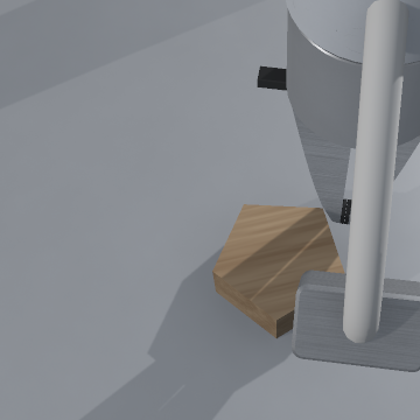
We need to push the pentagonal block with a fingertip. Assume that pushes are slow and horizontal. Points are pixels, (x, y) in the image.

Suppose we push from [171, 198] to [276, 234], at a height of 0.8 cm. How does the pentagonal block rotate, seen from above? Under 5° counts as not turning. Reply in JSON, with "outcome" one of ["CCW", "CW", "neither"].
{"outcome": "CW"}
